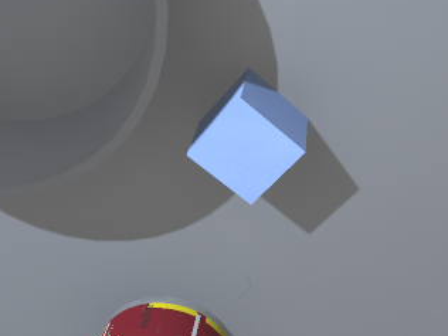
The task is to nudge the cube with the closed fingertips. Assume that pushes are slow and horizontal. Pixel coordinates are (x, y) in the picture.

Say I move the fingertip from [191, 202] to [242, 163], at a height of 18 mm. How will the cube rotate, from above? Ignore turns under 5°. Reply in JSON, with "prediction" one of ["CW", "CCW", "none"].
{"prediction": "CCW"}
